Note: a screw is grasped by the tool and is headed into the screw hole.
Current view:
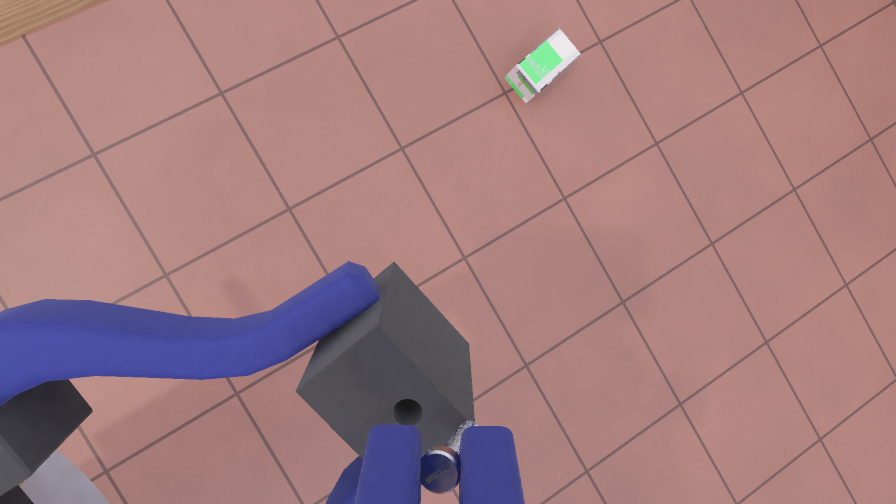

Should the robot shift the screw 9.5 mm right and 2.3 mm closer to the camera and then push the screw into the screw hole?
No. That move goes the wrong way. Swing the screw's tail end 15° right and 11° farther from the camera, pivoting on its tip. Shift the screw 9.5 mm left and 2.3 mm closer to the camera. Then guide it straight in.
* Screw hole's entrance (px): (407, 412)
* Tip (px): (470, 429)
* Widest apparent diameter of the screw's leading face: 20 px
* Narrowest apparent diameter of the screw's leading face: 18 px
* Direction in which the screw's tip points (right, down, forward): [0.24, -0.06, 0.97]
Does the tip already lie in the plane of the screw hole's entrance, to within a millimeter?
Yes
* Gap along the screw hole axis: 0.6 mm
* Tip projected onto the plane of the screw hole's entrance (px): (469, 427)
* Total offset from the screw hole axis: 9.8 mm
